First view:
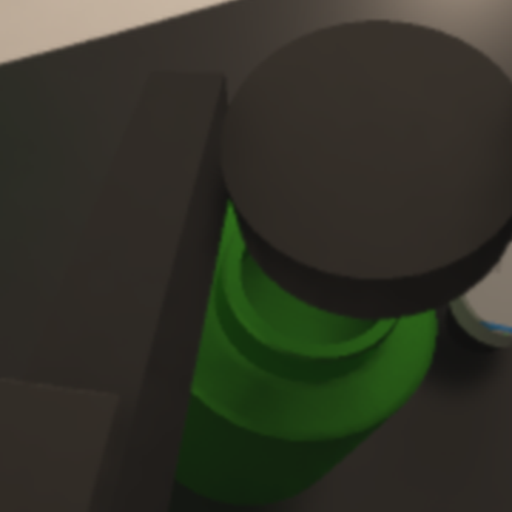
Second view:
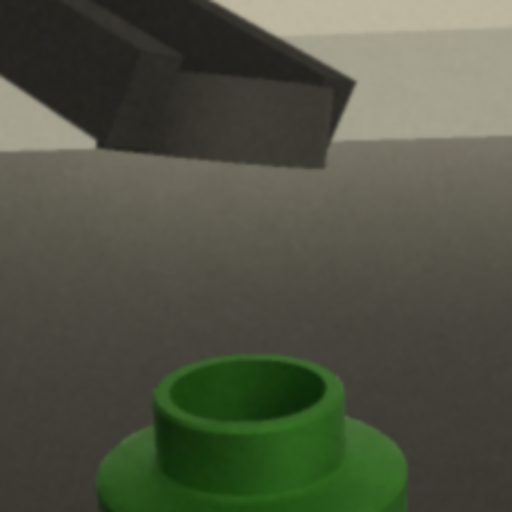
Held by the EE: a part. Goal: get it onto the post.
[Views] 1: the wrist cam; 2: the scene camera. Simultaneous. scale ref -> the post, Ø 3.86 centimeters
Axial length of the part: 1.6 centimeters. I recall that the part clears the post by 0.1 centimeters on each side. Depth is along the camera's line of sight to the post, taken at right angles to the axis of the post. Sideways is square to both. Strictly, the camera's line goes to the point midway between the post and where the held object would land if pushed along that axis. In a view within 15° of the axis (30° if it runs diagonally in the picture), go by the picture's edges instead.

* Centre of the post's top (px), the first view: [316, 275]
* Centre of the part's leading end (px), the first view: [377, 189]
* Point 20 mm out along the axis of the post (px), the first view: [340, 230]
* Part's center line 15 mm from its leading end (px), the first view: [377, 138]
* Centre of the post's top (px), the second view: [247, 389]
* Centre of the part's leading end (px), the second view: [210, 158]
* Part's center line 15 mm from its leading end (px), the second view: [217, 81]
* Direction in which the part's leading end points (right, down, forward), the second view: [-0.09, 0.99, 0.06]
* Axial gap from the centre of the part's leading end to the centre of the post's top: 47 mm
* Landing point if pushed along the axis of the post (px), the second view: [221, 380]
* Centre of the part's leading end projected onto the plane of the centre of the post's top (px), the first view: [313, 306]
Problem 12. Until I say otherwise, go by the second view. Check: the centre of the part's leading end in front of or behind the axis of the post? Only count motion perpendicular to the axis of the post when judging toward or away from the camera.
Behind
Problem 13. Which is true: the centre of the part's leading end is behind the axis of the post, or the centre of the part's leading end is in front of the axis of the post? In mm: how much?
Behind, 5 mm
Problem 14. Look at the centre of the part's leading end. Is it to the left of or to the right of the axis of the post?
Left
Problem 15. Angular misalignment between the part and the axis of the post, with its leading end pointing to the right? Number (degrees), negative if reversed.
-8
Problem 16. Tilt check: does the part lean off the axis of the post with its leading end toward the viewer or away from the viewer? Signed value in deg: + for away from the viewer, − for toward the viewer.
-14
